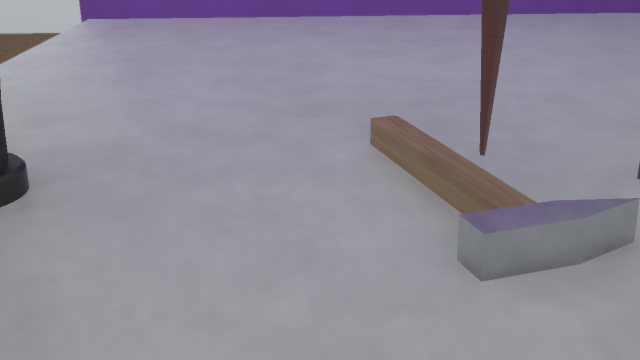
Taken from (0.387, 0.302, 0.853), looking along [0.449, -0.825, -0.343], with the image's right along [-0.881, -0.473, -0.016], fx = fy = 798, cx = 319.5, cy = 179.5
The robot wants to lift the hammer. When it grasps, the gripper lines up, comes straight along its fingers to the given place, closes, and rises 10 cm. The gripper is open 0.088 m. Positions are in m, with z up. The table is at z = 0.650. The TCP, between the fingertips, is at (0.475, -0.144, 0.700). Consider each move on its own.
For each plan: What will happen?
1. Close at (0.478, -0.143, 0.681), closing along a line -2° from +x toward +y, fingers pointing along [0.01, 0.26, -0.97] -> The fingers miss it, and close on air.
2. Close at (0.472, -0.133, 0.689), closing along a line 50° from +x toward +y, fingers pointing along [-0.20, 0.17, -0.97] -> The fingers miss it, and close on air.
